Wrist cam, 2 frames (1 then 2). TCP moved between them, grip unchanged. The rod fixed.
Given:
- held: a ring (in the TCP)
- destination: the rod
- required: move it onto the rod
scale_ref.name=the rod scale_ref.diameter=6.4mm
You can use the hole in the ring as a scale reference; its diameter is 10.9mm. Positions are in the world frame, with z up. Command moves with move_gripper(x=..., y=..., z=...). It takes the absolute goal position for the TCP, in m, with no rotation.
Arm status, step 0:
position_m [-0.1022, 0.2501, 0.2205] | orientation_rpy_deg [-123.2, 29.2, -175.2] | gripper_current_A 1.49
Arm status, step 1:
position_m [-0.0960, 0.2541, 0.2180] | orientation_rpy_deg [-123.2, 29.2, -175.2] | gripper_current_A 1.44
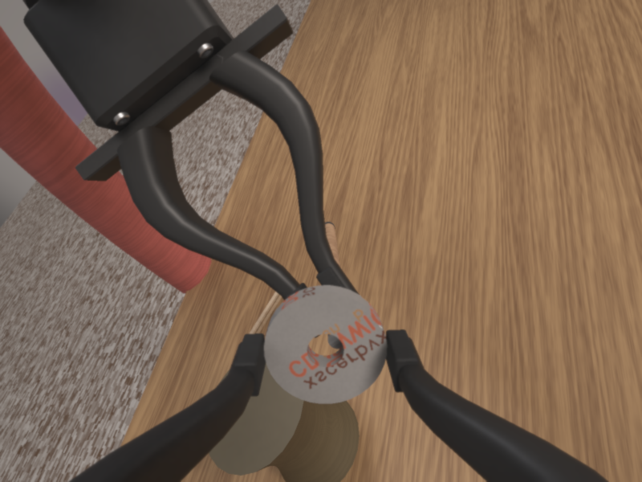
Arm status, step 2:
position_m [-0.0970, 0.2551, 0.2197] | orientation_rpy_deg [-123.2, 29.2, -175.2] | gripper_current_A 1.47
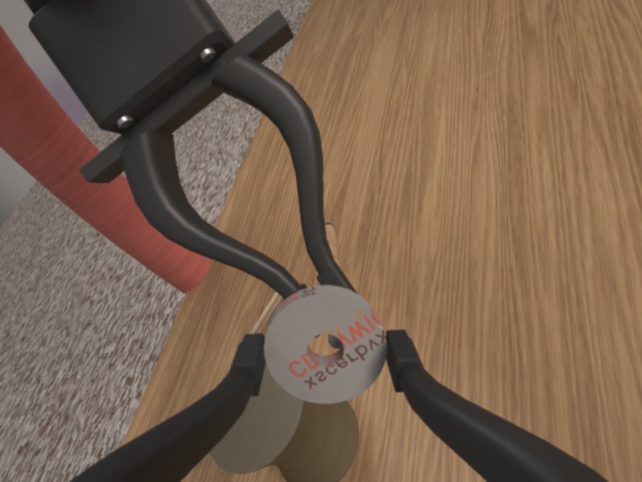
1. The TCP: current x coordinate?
-0.0970 m
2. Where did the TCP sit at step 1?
[-0.0960, 0.2541, 0.2180]
